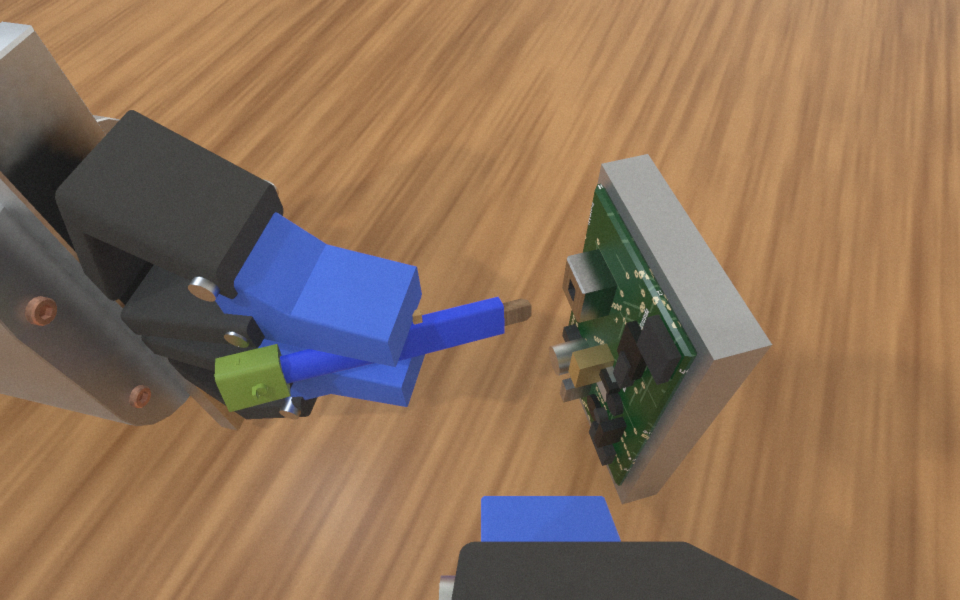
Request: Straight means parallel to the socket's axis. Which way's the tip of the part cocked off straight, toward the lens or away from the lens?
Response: Away
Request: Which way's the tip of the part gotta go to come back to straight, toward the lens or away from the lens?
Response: Toward
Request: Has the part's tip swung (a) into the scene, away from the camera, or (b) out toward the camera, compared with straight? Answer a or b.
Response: a
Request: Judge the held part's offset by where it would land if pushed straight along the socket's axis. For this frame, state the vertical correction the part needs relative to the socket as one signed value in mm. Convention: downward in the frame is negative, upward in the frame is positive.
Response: +2 mm
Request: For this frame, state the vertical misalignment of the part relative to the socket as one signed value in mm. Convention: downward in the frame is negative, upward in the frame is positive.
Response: -2 mm
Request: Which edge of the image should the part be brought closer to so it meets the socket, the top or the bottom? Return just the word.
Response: top
